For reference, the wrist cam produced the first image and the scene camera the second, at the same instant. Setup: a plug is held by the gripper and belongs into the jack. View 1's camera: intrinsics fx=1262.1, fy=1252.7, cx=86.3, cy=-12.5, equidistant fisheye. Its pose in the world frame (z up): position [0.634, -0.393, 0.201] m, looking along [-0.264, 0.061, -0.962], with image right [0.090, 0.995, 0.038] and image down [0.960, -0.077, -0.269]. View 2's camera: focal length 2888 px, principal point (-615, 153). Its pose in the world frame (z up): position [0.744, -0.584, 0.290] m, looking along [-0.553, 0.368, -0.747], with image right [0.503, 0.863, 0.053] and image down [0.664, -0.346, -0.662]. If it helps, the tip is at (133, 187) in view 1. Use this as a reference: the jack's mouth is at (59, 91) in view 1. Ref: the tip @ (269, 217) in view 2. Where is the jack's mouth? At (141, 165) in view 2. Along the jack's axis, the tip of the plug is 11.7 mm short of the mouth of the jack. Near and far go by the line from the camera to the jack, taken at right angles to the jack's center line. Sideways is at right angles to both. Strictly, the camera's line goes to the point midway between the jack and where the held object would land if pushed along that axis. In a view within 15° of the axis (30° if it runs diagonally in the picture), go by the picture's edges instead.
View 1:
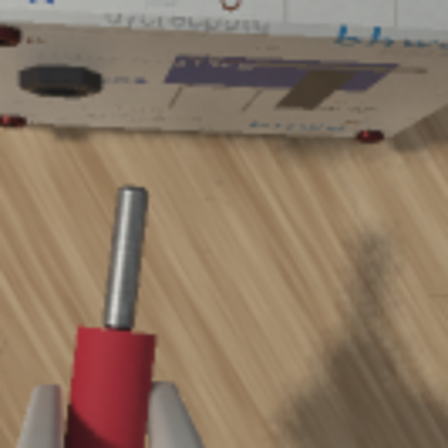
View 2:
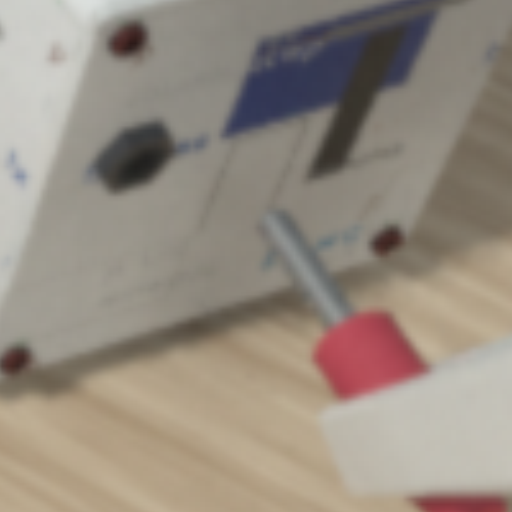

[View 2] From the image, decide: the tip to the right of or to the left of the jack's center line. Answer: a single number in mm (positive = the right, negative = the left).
+7.7
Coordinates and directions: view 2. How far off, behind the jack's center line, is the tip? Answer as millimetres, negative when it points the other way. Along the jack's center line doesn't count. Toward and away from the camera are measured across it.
+5.9
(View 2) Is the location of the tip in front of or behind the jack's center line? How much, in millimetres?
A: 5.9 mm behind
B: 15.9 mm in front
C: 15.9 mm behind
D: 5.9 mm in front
A
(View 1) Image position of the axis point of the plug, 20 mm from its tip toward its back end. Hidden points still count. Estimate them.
(115, 346)
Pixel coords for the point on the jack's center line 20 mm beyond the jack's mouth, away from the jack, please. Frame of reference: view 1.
(52, 249)
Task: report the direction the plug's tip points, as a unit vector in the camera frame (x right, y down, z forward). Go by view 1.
[0.12, -0.96, 0.27]
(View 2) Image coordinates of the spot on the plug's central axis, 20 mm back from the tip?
(362, 352)
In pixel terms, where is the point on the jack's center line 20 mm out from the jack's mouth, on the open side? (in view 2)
(239, 293)
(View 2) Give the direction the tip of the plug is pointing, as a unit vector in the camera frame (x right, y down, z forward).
[-0.32, -0.72, 0.62]
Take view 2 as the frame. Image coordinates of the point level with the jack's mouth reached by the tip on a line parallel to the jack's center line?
(212, 145)
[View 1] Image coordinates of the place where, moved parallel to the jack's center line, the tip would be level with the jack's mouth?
(137, 95)
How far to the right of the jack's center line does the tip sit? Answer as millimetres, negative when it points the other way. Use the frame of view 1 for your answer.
+9.7
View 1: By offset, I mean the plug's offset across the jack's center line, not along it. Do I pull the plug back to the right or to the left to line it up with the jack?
left
